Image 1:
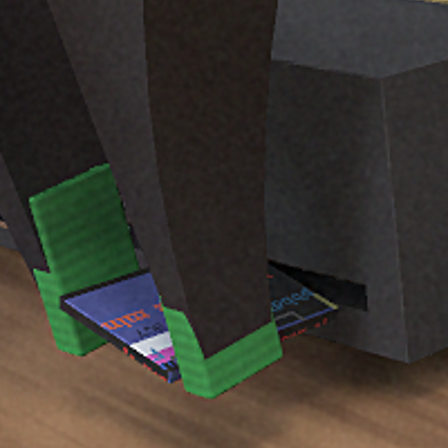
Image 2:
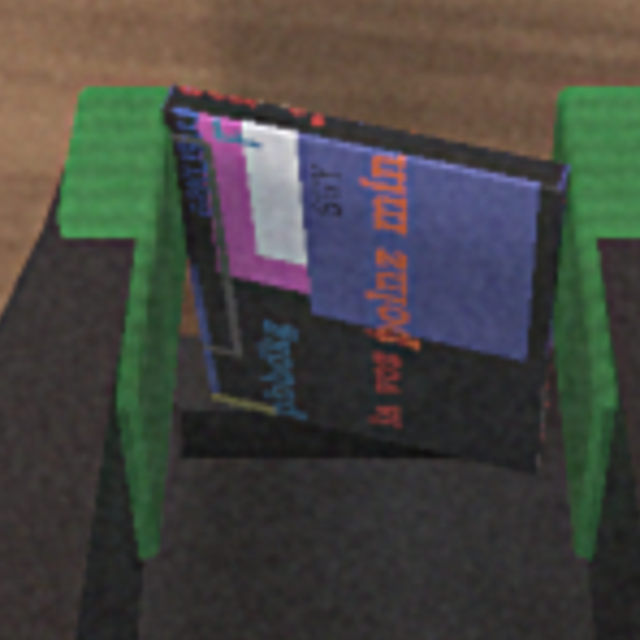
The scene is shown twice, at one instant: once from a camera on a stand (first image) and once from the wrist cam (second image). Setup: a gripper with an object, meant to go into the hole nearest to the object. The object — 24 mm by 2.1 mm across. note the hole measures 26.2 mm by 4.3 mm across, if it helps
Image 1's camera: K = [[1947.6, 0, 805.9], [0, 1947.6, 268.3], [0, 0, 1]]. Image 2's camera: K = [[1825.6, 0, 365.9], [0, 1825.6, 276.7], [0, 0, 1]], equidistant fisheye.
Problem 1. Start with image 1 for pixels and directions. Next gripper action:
Swing the object's back end 2° further from the camera, pivoting on its leading end. Turn it 16° anticlockwise, as seen from its back end. Shift the object 2.1 mm toward the bottom of the picture. Then push it straight in.
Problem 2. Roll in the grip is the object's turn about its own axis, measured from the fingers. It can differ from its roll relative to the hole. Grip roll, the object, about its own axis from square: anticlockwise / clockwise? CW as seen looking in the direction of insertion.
Clockwise
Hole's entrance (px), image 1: [306, 284]
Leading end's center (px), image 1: [284, 278]
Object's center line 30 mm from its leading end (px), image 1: [124, 335]
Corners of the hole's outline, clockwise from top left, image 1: [248, 257], [363, 287], [365, 313], [251, 282]
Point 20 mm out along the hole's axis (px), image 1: [202, 323]
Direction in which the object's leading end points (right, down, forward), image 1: [0.55, -0.27, 0.79]
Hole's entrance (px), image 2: [357, 429]
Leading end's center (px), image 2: [375, 426]
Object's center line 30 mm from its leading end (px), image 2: [362, 156]
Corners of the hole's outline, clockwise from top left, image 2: [181, 405], [533, 405], [536, 454], [178, 453]
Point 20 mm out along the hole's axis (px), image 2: [355, 261]
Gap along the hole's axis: 3.0 mm
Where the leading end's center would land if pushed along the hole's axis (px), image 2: [375, 449]
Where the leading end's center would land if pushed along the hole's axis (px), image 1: [299, 273]
